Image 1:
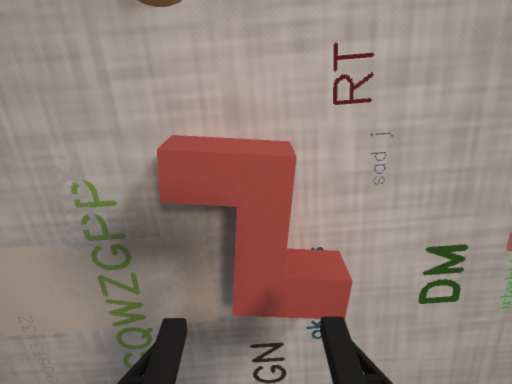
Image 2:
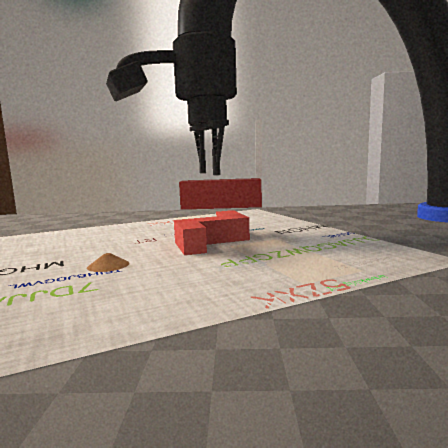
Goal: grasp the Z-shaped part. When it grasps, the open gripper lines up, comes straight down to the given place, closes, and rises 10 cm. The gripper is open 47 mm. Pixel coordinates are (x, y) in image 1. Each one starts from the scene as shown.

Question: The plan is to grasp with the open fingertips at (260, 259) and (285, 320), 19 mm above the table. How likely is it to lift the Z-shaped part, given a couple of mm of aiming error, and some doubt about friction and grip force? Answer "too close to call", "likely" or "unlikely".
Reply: unlikely

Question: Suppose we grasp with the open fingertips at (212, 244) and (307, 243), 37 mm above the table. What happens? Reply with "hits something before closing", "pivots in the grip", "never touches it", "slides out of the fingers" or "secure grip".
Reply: never touches it

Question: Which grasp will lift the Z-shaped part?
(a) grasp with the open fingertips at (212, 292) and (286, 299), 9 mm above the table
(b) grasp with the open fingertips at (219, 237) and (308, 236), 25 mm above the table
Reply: (b)

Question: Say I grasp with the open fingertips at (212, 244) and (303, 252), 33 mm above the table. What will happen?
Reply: The fingers miss it, and close on air.

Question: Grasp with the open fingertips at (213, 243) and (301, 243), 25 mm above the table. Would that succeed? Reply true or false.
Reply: true

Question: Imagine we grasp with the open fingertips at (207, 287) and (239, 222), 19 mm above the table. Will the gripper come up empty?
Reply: Yes
